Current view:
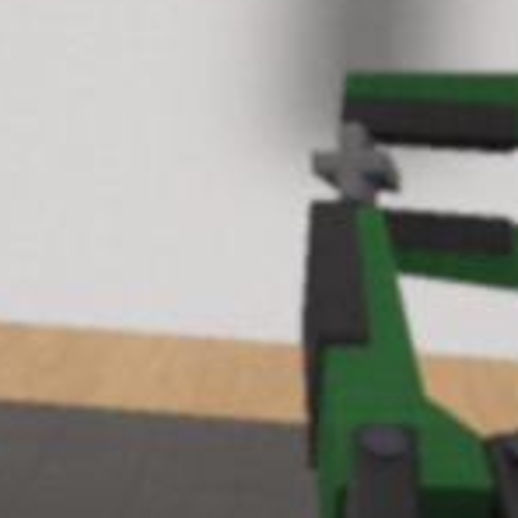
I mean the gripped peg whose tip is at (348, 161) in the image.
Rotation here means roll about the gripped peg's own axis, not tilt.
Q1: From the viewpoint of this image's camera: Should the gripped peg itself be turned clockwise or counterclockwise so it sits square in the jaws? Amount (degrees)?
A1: 3° clockwise

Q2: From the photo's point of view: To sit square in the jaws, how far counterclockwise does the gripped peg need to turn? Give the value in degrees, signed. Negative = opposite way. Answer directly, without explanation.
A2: -3

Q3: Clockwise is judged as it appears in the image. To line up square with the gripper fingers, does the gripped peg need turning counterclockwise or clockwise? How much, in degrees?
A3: 3° clockwise
